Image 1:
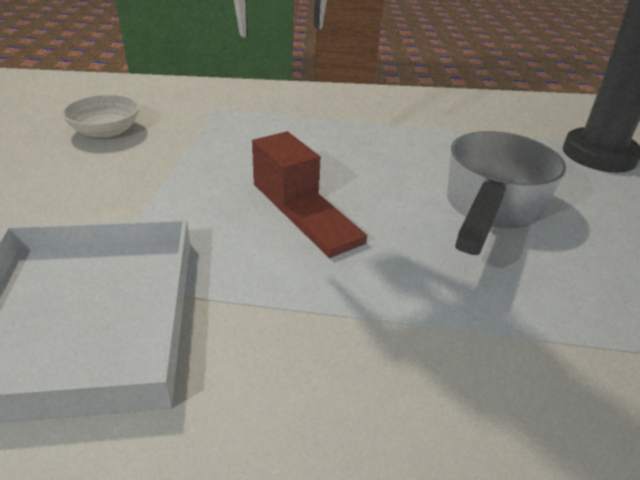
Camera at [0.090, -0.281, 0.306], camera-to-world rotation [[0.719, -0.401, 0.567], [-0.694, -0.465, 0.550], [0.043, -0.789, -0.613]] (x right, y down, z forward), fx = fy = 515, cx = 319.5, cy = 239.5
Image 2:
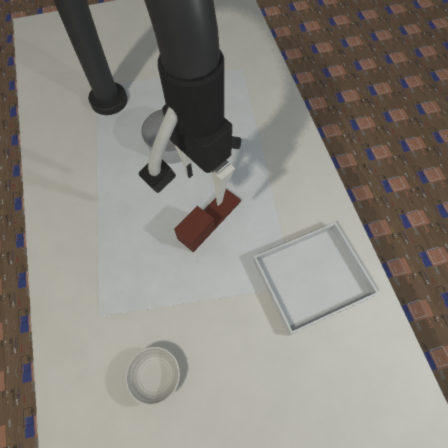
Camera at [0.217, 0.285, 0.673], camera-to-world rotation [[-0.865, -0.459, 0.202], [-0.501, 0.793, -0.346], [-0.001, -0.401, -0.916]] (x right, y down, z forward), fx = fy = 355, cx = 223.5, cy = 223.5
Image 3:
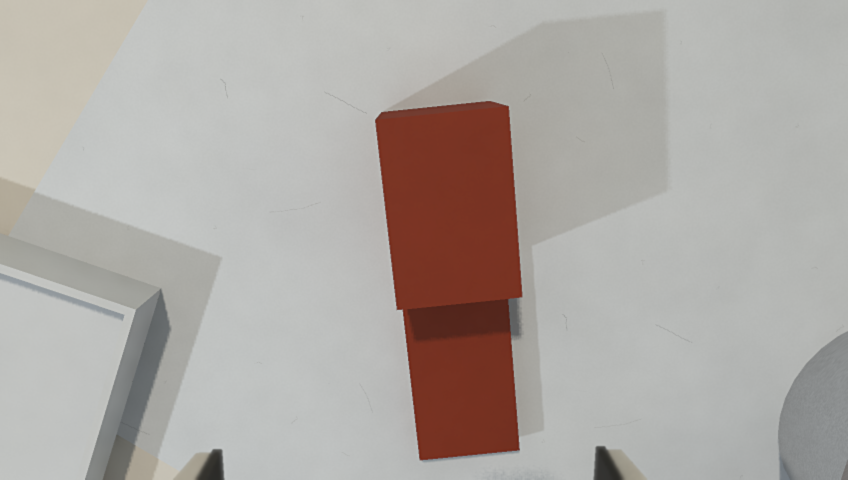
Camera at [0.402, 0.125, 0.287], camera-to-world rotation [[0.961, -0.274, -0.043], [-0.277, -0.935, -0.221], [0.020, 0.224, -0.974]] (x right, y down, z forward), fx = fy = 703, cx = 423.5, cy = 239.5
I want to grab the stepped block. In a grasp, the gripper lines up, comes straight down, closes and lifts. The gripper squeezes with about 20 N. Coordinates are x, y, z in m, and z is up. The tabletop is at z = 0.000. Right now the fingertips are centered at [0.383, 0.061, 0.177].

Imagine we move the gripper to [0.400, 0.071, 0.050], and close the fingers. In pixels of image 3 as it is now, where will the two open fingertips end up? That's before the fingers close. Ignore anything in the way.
[355, 231] and [539, 230]

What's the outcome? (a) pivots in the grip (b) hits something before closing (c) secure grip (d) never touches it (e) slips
c
